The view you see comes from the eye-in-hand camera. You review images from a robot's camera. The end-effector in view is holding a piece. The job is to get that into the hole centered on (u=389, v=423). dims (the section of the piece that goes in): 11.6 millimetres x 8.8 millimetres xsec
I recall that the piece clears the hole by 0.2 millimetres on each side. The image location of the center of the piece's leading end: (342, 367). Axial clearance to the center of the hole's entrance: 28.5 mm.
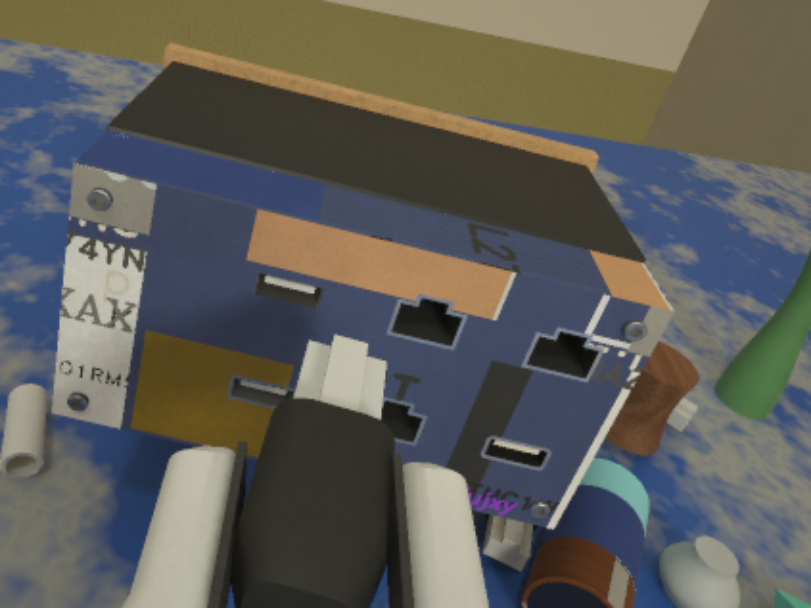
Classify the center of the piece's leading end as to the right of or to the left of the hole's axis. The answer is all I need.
left
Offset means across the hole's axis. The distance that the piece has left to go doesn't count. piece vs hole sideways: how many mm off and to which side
8.4 mm, left
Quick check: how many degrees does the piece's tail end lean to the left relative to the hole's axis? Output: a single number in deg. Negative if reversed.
3.8
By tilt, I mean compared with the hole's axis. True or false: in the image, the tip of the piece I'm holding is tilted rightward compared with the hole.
True
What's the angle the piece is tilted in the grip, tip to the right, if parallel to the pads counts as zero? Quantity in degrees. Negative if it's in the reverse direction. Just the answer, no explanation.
6.6
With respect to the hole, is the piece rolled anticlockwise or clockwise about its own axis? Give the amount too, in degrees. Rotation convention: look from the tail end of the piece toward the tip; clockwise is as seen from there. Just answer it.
0.6° anticlockwise
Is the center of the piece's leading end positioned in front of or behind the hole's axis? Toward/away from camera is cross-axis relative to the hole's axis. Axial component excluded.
in front
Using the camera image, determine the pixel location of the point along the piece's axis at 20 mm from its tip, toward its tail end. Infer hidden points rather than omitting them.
(322, 475)
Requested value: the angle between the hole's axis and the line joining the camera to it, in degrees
44.3
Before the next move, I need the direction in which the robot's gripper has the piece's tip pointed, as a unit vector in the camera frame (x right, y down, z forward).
[0.13, -0.40, 0.91]
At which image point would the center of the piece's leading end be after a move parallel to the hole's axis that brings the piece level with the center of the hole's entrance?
(351, 263)
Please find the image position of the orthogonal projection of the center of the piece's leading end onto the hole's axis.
(390, 548)
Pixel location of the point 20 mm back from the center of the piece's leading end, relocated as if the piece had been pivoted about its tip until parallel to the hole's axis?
(333, 477)
